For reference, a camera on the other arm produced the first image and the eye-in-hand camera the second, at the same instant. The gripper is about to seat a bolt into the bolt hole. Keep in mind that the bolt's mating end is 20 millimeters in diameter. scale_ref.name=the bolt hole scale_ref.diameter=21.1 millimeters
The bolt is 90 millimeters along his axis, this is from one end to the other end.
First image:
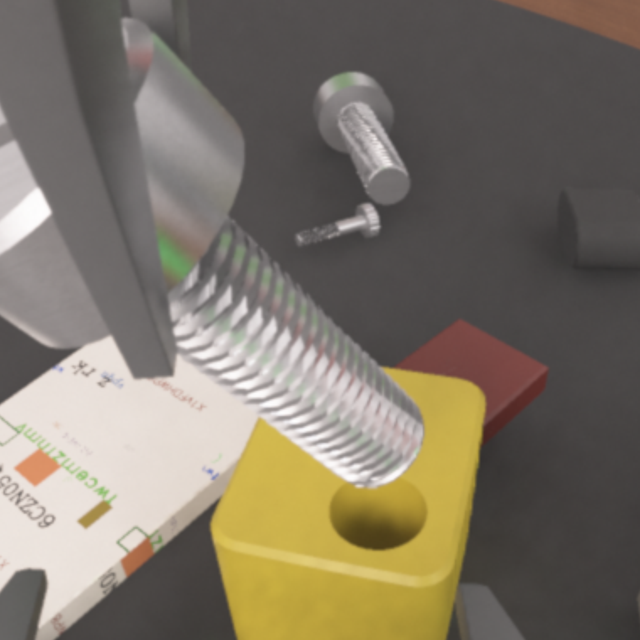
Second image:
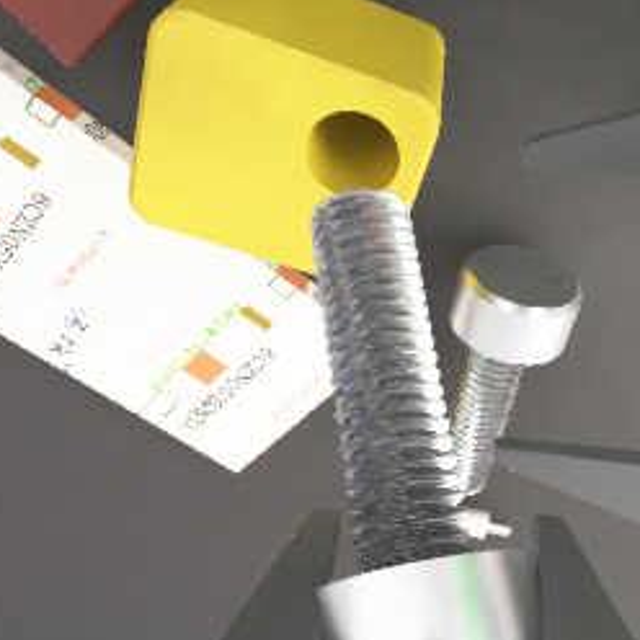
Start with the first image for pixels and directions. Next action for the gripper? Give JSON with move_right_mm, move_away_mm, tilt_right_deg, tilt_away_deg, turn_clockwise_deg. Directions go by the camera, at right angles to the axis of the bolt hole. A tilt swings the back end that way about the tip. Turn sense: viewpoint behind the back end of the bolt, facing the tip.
{"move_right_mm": 0.0, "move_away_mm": 4.3, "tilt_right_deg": 27, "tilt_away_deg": 17, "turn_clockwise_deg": 0}
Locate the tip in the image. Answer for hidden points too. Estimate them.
(378, 440)
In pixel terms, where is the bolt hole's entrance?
(378, 510)
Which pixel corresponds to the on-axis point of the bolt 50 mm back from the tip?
(217, 300)
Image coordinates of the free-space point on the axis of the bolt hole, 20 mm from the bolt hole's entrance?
(378, 446)
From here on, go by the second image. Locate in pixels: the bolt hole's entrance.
(352, 156)
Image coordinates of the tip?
(359, 214)
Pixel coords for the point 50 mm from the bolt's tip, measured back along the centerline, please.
(398, 457)
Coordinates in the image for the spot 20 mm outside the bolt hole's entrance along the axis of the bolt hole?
(341, 196)
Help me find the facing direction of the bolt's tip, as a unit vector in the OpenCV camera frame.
[-0.20, -0.90, 0.39]
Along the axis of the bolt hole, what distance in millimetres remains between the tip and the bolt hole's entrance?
26 mm
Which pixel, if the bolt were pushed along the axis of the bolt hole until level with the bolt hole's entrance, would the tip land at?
(371, 158)
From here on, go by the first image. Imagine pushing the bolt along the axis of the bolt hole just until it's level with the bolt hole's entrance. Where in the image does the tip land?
(377, 526)
